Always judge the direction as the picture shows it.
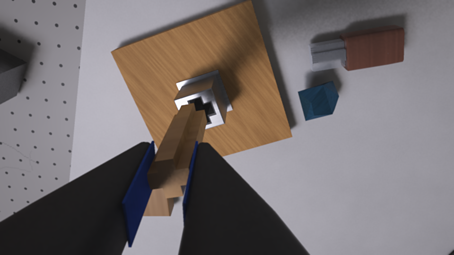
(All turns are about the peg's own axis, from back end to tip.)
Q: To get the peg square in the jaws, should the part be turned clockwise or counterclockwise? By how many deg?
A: 11° clockwise
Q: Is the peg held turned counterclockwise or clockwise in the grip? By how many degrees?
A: 11° counterclockwise
